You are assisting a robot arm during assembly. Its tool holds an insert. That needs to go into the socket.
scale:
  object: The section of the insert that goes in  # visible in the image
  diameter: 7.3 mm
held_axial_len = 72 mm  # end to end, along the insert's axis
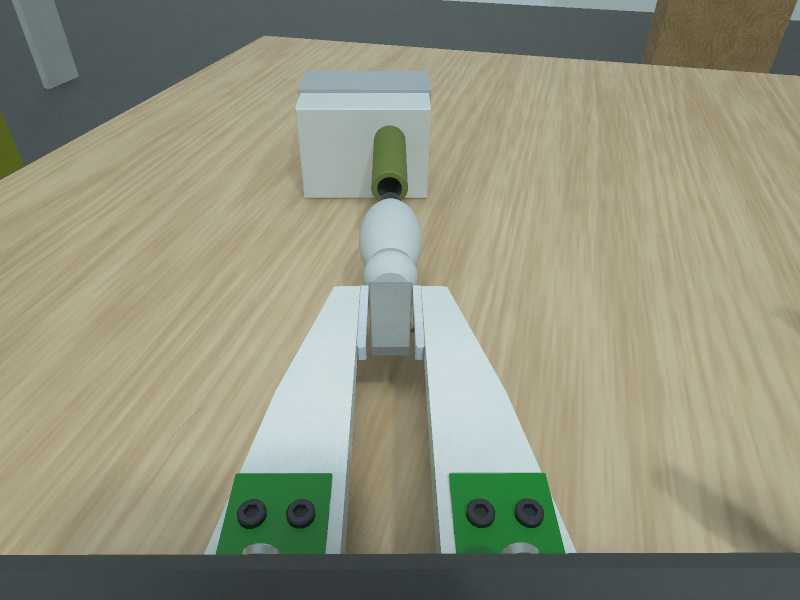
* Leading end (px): (390, 201)
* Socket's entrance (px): (389, 188)
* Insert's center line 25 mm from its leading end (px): (390, 242)
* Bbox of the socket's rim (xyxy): [377, 177, 401, 199]
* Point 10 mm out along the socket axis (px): (389, 202)
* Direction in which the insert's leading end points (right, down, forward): [0.00, -0.62, 0.79]
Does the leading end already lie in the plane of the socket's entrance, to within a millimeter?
No
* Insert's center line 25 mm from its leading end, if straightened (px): (390, 241)
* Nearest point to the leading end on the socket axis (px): (389, 197)
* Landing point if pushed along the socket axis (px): (390, 192)
